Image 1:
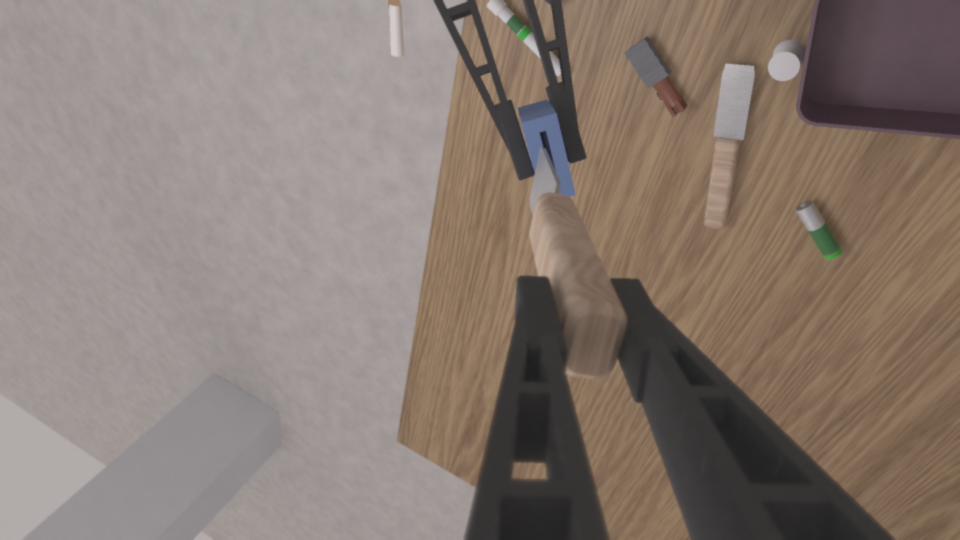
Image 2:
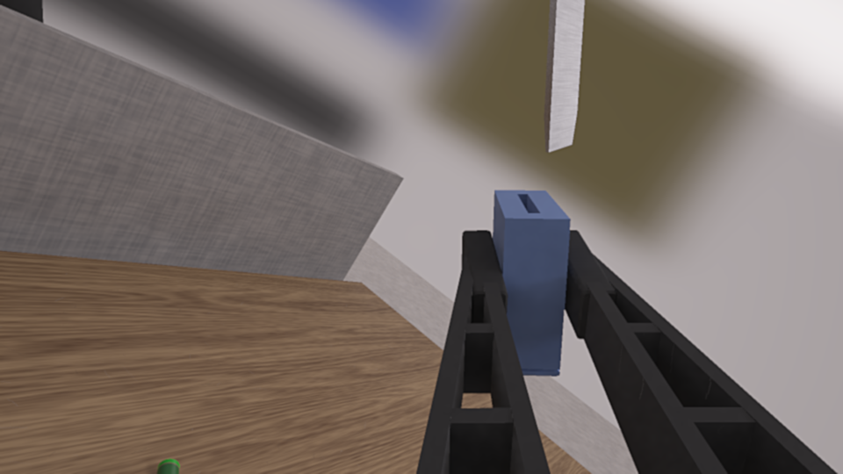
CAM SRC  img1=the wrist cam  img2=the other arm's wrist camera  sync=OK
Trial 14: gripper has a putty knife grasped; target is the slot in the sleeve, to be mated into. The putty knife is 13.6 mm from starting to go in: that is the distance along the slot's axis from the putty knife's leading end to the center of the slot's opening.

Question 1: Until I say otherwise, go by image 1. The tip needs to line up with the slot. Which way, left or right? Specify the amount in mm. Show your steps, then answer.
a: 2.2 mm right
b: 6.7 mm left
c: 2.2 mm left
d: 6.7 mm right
Tip at (536, 172), slot at (549, 159)
Gap along the axis ≈ 13.6 mm
Pushed straight in, it lands at (533, 164)
Its miss has a component of 16.1 px left
Scale that way ≈ 2.4 px/mm
Offset = 16.1 / 2.4 = 6.7 mm
Answer: d

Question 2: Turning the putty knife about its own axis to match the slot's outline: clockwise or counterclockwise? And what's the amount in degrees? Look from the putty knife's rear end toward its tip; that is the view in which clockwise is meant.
counterclockwise, 26°

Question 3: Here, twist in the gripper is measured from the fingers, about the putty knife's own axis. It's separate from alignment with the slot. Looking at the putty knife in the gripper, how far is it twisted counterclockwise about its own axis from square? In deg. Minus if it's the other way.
-8

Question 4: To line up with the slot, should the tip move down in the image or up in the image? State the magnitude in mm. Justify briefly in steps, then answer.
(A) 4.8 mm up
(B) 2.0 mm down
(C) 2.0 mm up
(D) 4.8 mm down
Tip at (536, 172), slot at (549, 159)
Gap along the axis ≈ 13.6 mm
Pushed straight in, it lands at (533, 164)
Its miss has a component of 4.7 px down in the image
Scale that way ≈ 2.36 px/mm
Offset = 4.7 / 2.36 = 2.0 mm
Answer: C

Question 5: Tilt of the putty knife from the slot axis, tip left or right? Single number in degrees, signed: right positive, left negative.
0

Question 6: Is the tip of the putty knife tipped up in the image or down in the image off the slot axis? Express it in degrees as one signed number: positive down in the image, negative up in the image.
0
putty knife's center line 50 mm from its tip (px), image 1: (548, 210)
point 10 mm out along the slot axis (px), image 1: (552, 165)
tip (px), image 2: (559, 148)
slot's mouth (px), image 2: (527, 202)
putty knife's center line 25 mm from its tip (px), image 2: (566, 39)
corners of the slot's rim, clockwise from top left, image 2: (517, 193), (527, 193), (540, 213), (528, 213)
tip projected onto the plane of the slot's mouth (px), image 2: (556, 203)

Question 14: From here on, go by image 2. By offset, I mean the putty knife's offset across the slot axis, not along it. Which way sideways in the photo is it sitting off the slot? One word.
right

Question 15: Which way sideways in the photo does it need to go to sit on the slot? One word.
left

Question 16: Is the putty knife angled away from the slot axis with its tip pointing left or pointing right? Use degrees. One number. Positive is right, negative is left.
0
